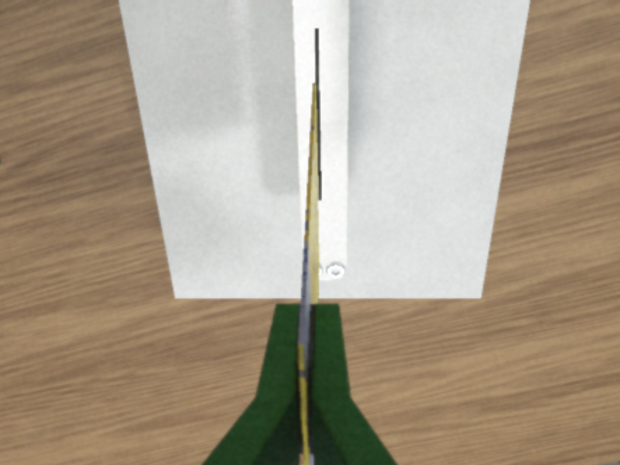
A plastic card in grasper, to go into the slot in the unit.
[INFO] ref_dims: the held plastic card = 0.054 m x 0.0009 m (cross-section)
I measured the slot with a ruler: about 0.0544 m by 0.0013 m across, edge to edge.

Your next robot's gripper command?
It's lined up and straight, so guide it straight in.
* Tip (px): (316, 179)
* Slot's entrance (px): (318, 121)
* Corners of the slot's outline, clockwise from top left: (314, 31), (319, 31), (322, 198), (317, 198)
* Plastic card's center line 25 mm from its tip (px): (313, 240)
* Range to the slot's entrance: 24.0 cm
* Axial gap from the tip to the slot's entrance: 28.5 mm
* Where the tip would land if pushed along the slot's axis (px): (318, 121)
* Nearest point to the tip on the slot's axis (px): (316, 179)
